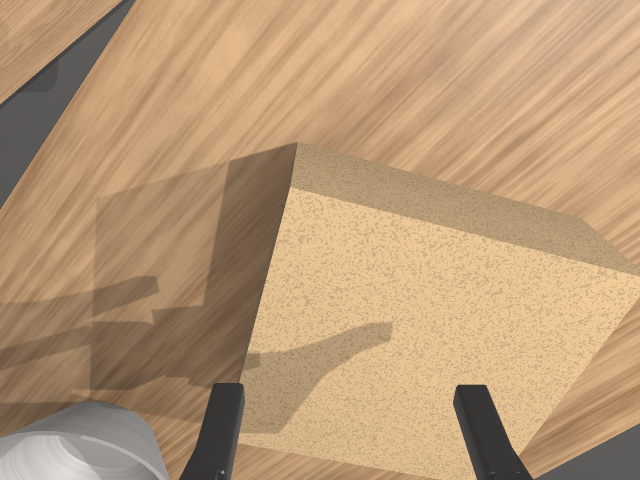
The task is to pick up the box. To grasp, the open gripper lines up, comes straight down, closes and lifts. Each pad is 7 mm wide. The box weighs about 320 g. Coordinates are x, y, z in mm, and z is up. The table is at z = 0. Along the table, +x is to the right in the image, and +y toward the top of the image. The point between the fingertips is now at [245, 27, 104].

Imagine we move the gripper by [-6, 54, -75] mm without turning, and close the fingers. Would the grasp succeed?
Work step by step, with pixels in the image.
Open fingertips: [247, 166] and [412, 167]
Their height above the table: 28 mm
Way in: clear.
The fingers overlap it by 29 mm from their tips.
They meet a corner or a slope.
That's too steep for friction to hold.
Answer: No.

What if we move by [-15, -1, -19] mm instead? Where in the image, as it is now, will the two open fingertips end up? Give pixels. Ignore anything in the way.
[211, 355] and [399, 356]

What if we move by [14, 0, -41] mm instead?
[293, 317] and [462, 318]

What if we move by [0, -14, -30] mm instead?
[258, 361] and [430, 362]

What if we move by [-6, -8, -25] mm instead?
[241, 357] and [420, 358]
